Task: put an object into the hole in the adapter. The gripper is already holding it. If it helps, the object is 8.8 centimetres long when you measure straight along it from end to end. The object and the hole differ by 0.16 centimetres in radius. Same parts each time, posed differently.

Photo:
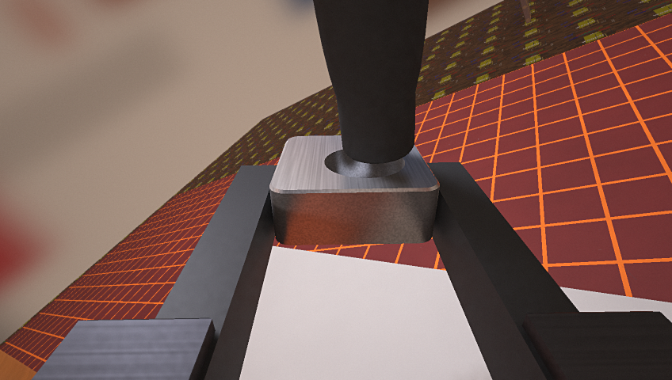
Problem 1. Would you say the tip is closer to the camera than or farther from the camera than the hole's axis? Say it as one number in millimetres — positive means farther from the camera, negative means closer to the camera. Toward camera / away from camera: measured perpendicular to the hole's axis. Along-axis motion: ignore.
1.5
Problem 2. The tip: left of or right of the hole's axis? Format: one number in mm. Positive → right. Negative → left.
4.4
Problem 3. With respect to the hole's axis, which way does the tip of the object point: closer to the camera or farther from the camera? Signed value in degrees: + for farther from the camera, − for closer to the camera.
9
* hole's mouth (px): (364, 160)

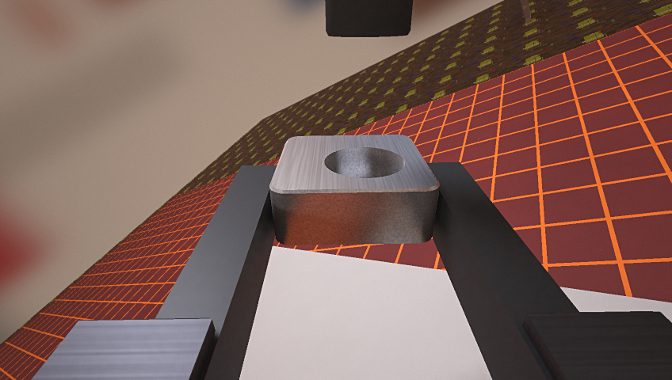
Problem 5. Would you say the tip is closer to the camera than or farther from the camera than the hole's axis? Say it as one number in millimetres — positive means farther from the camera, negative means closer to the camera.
0.0
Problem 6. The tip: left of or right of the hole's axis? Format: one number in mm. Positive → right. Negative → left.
0.0
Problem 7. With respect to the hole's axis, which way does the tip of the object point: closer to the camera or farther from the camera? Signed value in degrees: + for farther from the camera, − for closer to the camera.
0
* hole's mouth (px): (364, 160)

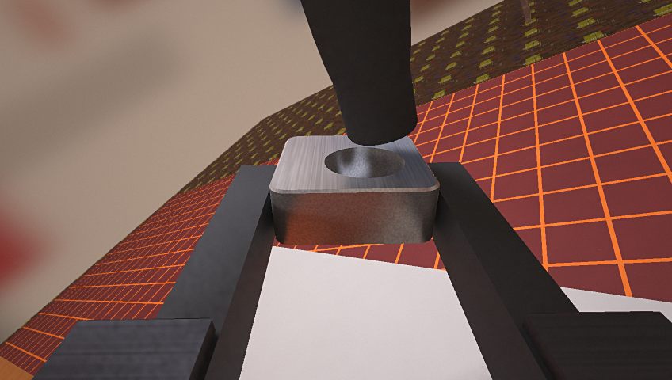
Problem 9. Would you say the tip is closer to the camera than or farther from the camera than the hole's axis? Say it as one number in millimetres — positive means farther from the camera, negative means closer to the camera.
4.9
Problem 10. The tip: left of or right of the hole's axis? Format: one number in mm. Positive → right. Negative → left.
5.5
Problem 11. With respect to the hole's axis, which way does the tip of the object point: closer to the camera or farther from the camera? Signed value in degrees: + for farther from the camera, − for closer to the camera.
6
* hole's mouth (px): (364, 160)

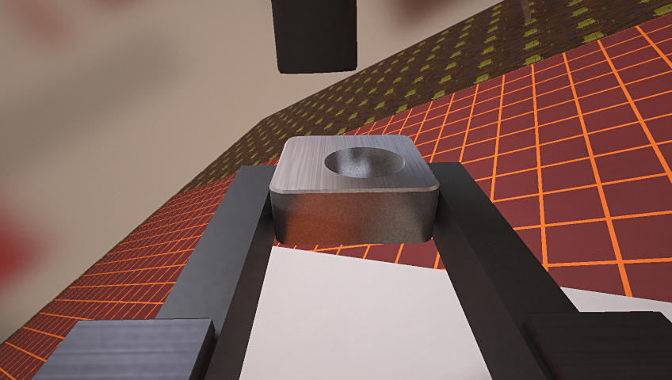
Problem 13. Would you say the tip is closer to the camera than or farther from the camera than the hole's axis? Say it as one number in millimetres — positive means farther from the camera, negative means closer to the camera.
0.7
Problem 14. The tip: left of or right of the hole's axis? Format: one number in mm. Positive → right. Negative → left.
-14.4
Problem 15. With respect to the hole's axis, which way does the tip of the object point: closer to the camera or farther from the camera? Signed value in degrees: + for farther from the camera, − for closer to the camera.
-5
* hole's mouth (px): (364, 160)
